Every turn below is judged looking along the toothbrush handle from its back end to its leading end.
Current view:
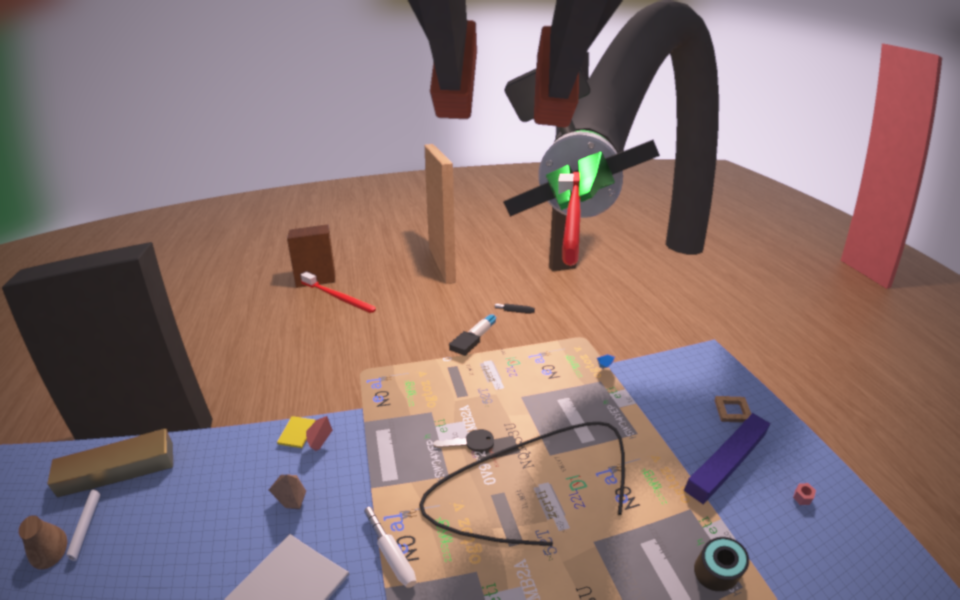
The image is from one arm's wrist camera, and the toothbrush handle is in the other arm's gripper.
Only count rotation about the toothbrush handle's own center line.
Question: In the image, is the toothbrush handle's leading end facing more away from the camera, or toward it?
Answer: toward
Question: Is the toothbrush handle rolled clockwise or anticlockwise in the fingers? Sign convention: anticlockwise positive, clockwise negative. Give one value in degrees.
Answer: 23.9
